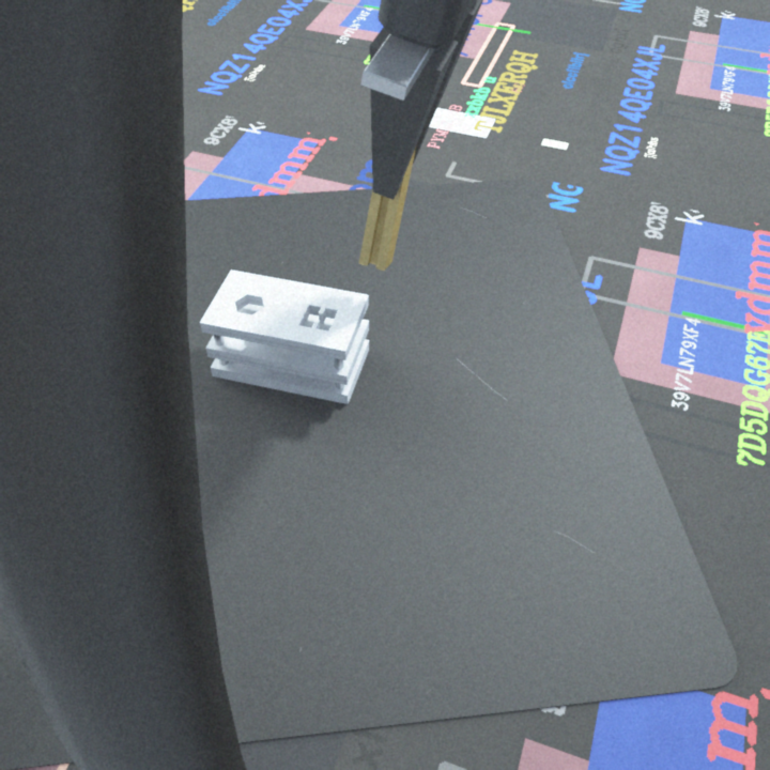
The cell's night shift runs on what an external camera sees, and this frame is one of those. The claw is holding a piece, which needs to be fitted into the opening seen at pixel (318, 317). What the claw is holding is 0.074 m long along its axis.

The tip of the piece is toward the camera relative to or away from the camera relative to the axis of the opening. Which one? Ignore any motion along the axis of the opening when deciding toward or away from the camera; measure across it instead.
Away
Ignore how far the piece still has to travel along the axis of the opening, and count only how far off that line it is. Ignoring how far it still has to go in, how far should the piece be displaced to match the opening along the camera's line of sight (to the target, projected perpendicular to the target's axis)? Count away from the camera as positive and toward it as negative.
-17 mm
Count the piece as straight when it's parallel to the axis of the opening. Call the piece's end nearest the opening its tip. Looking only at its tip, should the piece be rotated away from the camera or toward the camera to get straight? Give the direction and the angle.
Away from the camera, 17.5°
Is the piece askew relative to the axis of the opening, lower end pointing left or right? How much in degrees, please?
11.5 deg left
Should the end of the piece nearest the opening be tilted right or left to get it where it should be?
right
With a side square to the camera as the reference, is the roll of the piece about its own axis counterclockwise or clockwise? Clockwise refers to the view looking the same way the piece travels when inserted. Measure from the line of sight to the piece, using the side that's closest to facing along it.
Clockwise
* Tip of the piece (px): (375, 263)
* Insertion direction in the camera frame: [-0.01, 0.66, 0.75]
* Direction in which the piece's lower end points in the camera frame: [-0.19, 0.85, 0.50]
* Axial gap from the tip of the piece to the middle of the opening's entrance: 20 mm
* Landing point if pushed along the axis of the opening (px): (375, 293)
